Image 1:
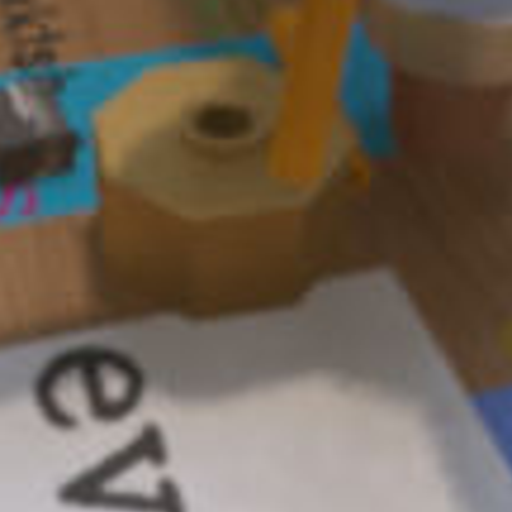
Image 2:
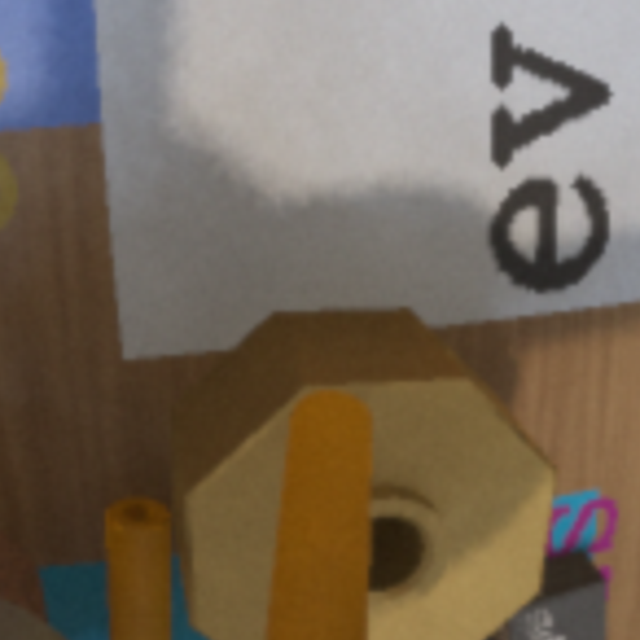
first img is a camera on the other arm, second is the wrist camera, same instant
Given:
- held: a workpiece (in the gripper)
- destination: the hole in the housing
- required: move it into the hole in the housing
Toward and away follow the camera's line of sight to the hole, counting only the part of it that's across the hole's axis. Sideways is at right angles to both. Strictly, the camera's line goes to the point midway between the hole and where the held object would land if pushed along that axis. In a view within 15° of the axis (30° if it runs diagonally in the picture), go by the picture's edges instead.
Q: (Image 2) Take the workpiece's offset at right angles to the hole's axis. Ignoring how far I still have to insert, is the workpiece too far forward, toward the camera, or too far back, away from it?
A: It's too far forward.

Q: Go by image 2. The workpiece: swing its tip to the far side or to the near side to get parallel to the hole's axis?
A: Far side

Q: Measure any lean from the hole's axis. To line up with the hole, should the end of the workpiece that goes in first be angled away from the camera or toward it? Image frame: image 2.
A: away

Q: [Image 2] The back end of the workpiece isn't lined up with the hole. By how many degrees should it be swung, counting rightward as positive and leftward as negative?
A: +19°

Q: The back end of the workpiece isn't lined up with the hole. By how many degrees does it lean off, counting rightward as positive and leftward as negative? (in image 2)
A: -19°

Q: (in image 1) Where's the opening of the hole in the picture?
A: [224, 117]

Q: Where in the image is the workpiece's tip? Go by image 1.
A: [292, 174]

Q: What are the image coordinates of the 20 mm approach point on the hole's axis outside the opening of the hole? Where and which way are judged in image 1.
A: [225, 33]

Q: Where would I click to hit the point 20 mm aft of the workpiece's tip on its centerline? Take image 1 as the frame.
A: [314, 71]

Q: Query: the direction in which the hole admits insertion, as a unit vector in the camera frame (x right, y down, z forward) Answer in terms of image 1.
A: [-0.01, 0.85, 0.52]

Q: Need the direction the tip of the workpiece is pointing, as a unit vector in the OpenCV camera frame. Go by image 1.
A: [-0.19, 0.96, 0.23]

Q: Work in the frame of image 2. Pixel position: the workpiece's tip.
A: [331, 421]

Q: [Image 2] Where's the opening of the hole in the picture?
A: [382, 559]

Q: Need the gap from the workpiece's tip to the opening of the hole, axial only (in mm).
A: 2

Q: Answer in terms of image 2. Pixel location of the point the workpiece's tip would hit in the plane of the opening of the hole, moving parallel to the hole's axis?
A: [328, 414]

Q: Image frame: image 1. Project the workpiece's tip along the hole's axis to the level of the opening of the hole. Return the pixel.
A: [292, 182]
